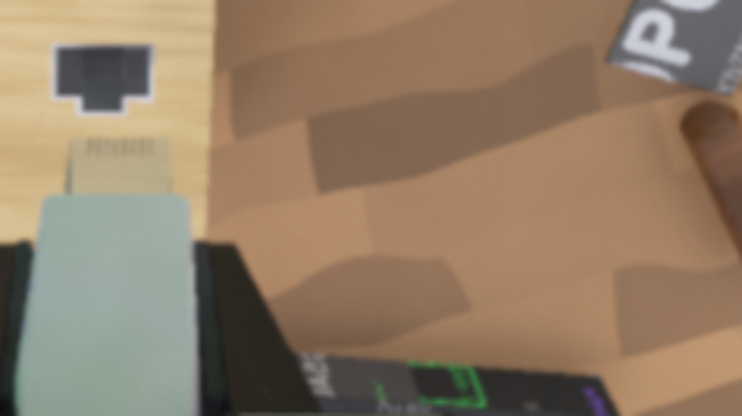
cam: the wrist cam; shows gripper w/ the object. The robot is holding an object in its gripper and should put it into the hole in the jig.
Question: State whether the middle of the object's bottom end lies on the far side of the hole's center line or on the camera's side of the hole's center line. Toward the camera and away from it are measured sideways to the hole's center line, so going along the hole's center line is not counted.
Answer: far side
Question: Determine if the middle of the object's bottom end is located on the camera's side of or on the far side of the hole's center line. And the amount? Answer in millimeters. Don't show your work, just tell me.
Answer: far side, 4.1 mm
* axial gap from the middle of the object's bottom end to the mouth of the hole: 13.5 mm
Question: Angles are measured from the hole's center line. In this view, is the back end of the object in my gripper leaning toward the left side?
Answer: Yes
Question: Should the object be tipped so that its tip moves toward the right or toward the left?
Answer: Its tip should move toward the left.
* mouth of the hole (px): [102, 72]
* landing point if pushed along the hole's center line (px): [120, 101]
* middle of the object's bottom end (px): [120, 160]
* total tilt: 2°
